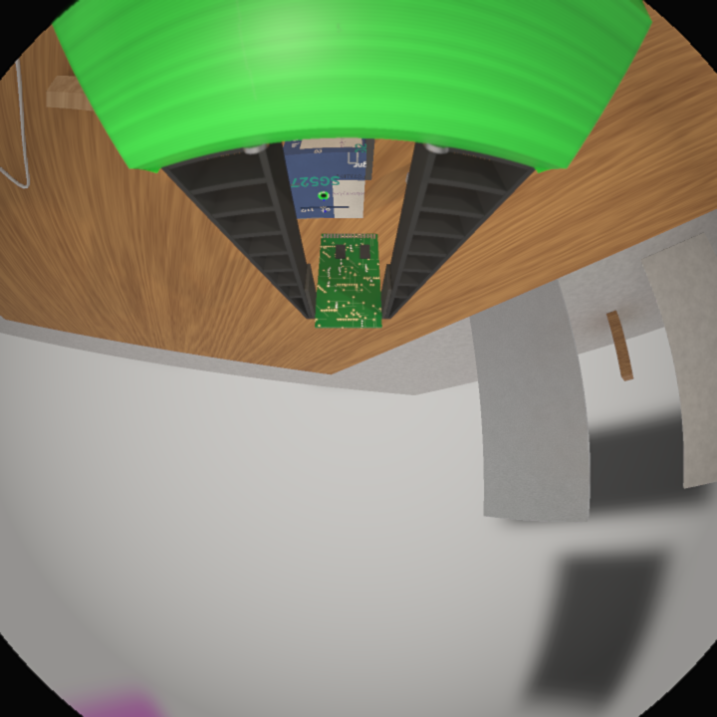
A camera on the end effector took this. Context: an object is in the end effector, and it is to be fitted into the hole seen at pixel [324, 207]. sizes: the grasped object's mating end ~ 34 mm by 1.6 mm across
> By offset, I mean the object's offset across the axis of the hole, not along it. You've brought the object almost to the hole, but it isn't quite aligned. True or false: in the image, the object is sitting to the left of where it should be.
False
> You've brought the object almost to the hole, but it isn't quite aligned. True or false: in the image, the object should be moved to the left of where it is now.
True
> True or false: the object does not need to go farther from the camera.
False
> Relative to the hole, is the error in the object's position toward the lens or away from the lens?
Toward the lens
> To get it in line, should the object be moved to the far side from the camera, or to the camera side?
To the far side from the camera, 11 mm.
